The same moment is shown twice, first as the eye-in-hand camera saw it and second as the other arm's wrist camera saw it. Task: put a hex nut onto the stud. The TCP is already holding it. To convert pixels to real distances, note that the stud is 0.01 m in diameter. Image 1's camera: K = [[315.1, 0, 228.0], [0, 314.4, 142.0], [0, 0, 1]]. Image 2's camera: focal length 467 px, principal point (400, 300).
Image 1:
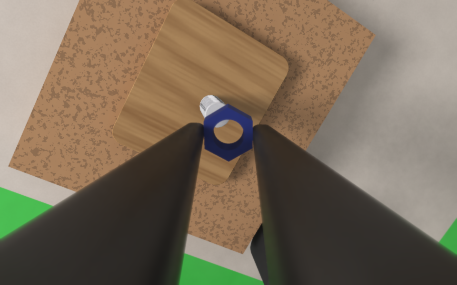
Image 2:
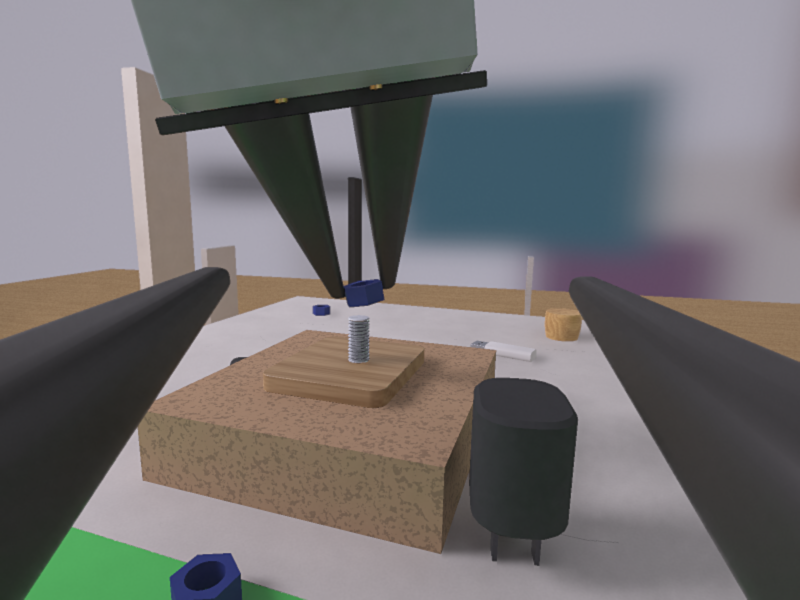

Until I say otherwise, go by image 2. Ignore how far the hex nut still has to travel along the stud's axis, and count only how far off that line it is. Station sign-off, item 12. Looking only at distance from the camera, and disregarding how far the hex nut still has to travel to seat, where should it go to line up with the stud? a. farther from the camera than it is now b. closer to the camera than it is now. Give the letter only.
a
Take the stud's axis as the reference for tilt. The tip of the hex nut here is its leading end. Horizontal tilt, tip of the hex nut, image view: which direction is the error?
Right
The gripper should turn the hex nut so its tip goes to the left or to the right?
So the tip goes to the left.
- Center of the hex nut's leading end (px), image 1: (228, 129)
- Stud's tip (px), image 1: (217, 115)
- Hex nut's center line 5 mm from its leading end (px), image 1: (228, 132)
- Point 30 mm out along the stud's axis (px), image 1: (233, 136)
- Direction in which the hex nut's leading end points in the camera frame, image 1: [0.01, -0.27, 0.96]
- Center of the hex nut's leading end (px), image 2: (365, 302)
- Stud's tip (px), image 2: (358, 317)
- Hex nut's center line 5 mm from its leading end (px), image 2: (363, 291)
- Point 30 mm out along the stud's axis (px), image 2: (359, 251)
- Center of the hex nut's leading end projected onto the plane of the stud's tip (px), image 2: (365, 319)
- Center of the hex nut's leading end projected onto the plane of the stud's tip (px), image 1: (224, 124)
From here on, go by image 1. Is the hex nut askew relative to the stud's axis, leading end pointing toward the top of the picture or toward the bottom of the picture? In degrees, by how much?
1 degree down
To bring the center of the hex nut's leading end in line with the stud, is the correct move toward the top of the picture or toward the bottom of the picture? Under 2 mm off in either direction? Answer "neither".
Up
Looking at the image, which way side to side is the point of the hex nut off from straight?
Right
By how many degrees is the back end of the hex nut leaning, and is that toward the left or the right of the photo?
11°, toward the left.
